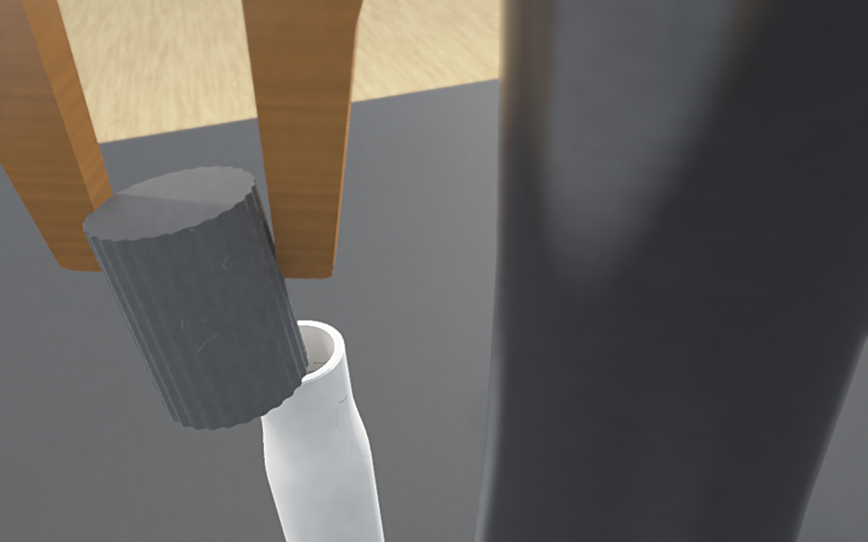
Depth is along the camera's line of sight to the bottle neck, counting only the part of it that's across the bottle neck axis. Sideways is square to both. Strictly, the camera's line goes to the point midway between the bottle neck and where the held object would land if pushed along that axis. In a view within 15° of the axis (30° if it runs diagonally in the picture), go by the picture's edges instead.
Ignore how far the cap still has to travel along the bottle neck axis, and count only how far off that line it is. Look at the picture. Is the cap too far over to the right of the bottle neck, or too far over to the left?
left
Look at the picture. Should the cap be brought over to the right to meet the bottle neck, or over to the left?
right
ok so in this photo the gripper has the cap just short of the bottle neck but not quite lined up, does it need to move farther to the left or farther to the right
farther to the right
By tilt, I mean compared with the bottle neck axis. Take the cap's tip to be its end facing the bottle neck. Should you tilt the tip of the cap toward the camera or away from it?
away
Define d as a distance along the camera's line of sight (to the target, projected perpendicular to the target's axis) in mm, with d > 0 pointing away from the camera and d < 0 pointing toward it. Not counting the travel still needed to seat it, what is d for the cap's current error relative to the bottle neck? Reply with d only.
-8.1
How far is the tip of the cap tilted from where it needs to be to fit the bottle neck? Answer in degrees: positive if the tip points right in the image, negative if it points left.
+4°
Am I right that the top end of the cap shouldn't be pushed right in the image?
No
